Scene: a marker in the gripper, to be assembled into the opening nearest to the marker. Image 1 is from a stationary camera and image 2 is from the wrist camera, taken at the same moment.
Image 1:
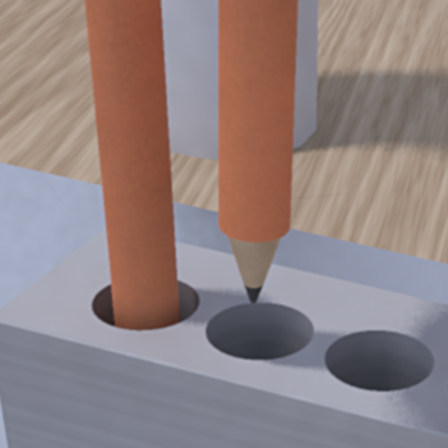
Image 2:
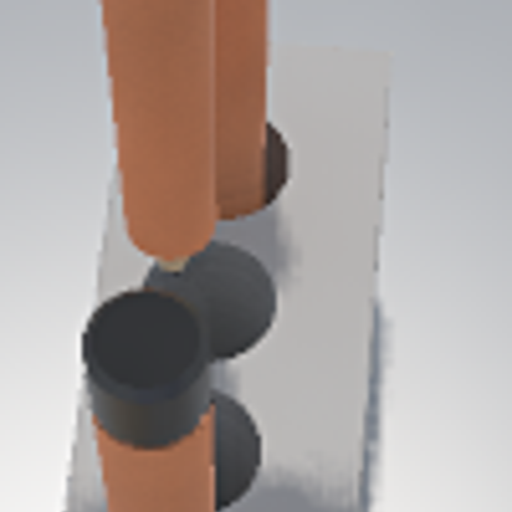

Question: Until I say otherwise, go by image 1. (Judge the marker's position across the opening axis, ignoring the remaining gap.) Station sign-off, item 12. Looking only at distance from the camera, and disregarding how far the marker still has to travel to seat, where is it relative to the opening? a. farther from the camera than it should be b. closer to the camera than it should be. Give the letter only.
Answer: b
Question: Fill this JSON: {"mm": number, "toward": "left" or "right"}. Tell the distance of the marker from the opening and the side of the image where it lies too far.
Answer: {"mm": 1.1, "toward": "left"}
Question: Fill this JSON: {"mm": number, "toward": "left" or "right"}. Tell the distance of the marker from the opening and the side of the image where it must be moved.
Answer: {"mm": 1.1, "toward": "right"}
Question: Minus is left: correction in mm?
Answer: 1.1 mm
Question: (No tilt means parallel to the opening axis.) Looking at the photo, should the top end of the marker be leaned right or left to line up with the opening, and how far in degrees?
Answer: Left, 2°
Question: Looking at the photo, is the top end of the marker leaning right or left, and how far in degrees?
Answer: Right, 2°
